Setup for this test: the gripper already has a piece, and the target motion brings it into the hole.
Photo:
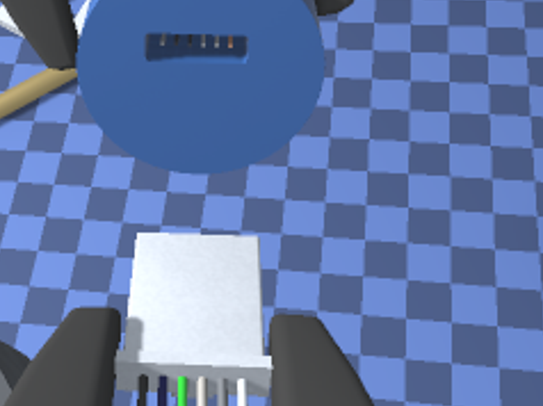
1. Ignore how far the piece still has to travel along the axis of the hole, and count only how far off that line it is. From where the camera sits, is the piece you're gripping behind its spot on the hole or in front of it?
Behind
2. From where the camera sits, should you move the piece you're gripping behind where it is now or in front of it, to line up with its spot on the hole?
In front
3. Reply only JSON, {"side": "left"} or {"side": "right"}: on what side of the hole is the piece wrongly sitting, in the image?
{"side": "right"}
